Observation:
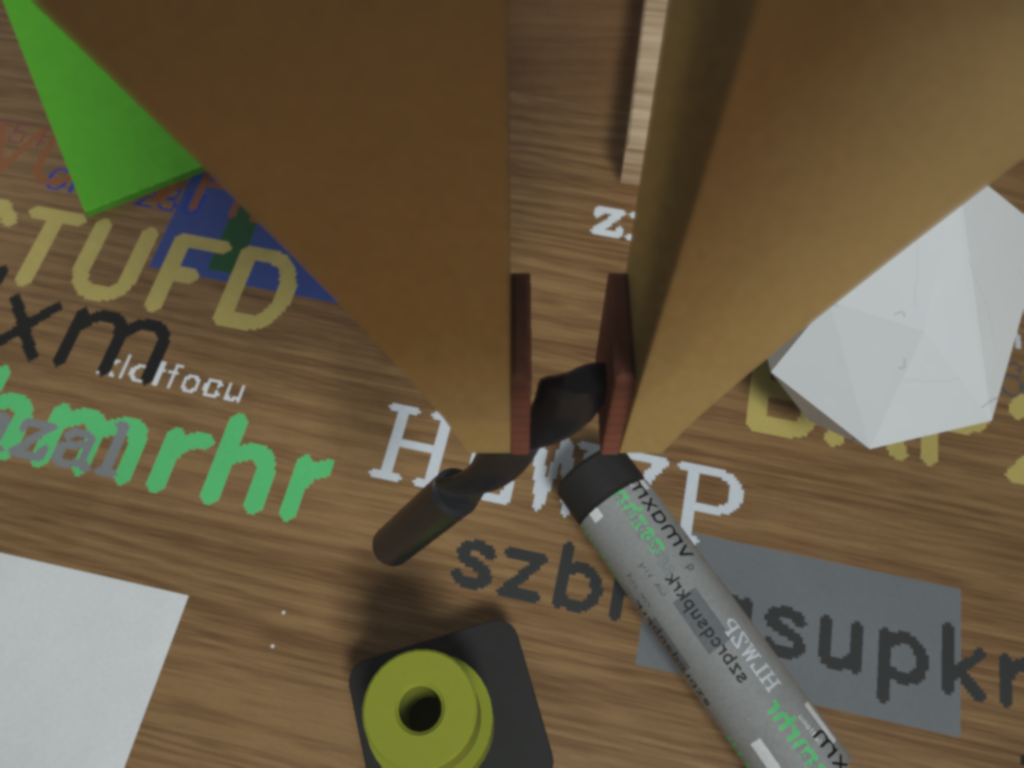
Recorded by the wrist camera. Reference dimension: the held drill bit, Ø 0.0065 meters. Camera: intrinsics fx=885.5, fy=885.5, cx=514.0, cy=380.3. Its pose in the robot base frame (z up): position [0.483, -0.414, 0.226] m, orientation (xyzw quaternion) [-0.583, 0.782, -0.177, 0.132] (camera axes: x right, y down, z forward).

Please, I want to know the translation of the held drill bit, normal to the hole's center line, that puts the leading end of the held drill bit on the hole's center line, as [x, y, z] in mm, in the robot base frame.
[-22.3, 2.6, 0.0]
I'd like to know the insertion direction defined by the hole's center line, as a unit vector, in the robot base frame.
[0.00, 0.00, -1.00]
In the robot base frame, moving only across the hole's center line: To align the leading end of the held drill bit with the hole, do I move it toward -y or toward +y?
+y
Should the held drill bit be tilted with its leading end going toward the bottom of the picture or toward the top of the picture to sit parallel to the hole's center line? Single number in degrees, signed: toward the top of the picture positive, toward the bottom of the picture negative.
0
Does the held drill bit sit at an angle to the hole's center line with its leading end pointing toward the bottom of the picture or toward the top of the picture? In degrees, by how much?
0°
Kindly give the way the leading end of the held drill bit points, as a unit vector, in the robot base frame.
[0.12, 0.38, -0.92]
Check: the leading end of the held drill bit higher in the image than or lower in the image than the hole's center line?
Higher
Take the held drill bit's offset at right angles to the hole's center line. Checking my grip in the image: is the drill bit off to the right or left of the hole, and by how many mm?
Left, 3.9 mm
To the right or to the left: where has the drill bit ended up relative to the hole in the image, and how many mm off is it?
To the left, 3.9 mm
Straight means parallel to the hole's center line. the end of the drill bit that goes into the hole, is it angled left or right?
left
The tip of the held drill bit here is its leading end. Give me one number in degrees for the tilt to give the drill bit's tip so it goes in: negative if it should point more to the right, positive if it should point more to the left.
-24°
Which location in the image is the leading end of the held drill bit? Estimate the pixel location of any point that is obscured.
[391, 546]
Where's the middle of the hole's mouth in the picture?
[419, 708]
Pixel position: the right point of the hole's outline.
[441, 708]
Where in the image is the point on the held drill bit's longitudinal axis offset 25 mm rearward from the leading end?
[445, 500]
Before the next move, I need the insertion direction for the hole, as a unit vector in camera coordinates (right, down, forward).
[0.00, 0.43, 0.90]
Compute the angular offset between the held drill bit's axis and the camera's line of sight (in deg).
21°
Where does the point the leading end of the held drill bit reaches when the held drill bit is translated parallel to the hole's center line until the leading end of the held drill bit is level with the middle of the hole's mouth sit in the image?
[403, 571]
